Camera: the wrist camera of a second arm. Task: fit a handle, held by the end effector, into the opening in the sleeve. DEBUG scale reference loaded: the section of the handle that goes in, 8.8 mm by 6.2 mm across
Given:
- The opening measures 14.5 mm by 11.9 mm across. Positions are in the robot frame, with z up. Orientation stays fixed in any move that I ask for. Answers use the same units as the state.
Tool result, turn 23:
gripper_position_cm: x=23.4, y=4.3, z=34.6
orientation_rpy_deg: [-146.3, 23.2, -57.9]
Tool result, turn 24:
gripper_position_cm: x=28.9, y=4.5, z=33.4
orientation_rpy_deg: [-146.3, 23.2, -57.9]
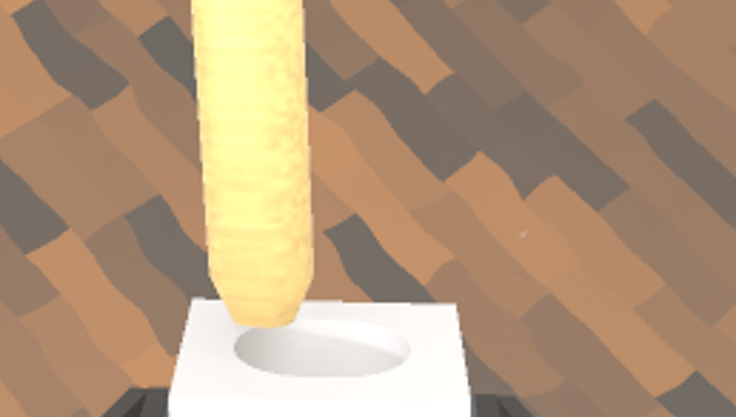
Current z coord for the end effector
33.4
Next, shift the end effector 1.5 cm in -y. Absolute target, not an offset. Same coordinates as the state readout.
x=28.9, y=3.0, z=33.4
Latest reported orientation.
[-146.3, 23.2, -57.9]
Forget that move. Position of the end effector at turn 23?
x=23.4, y=4.3, z=34.6
